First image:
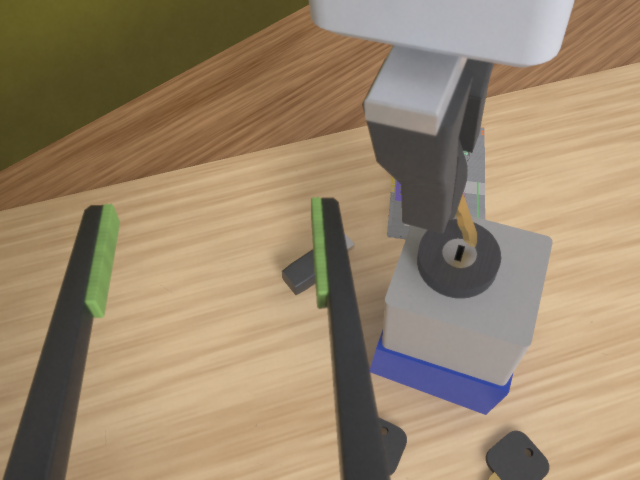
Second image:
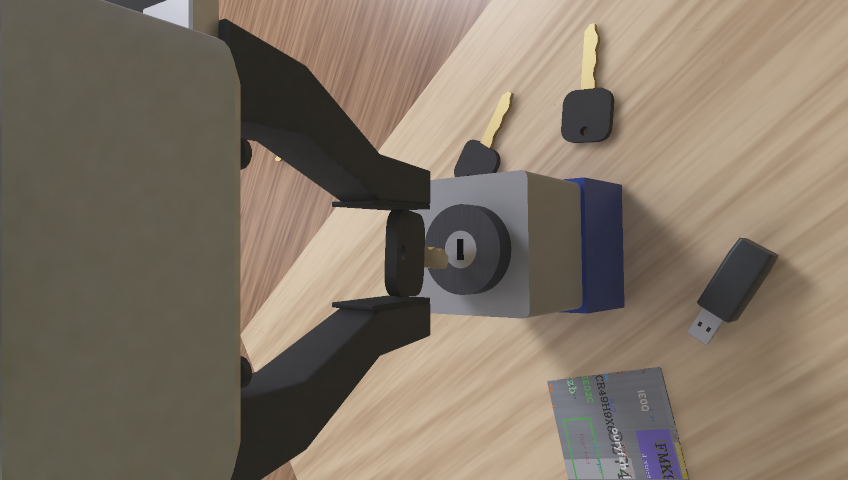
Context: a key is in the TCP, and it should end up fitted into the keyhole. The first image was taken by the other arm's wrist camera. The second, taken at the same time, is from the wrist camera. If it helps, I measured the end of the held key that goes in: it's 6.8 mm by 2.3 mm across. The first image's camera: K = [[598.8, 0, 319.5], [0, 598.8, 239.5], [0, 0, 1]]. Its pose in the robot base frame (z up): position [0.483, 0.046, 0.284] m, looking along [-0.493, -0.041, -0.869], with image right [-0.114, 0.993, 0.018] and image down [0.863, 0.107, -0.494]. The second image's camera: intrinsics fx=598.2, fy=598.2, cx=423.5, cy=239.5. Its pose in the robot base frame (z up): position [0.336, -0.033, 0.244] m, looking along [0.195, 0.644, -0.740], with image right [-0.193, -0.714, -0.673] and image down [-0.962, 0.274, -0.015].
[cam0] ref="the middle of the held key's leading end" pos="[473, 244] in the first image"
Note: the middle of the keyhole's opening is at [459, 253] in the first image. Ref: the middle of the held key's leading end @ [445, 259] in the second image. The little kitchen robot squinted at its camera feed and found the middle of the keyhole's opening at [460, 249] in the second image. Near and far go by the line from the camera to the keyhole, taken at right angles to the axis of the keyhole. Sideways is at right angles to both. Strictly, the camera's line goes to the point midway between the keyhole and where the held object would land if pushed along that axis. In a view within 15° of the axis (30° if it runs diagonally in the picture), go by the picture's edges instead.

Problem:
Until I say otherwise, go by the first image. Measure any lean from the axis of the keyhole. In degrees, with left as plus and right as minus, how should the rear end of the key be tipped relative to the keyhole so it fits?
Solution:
-20°
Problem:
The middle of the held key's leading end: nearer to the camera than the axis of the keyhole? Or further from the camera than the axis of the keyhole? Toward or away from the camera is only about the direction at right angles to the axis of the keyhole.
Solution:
further
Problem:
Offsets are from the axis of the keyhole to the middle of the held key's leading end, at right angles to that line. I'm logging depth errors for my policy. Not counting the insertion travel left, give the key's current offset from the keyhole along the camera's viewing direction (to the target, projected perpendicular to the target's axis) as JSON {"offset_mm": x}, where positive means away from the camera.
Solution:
{"offset_mm": 3}
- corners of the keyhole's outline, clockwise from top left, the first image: [458, 244], [465, 246], [460, 261], [453, 260]
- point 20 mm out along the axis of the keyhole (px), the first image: [467, 224]
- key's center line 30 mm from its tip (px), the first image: [455, 196]
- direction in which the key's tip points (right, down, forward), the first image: [0.39, 0.55, 0.74]
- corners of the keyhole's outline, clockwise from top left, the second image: [457, 239], [463, 238], [463, 260], [457, 260]
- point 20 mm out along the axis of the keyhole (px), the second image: [424, 249]
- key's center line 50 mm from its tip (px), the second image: [393, 251]
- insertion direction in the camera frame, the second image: [0.60, 0.02, 0.80]
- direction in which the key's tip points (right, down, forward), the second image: [0.30, 0.07, 0.95]
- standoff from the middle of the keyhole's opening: 3 mm
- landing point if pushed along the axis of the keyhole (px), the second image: [451, 258]
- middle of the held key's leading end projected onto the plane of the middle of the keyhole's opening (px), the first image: [471, 249]
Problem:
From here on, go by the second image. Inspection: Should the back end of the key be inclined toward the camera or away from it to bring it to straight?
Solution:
The back end should be inclined 19° away from the camera.
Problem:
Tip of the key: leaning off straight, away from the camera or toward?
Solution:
Away
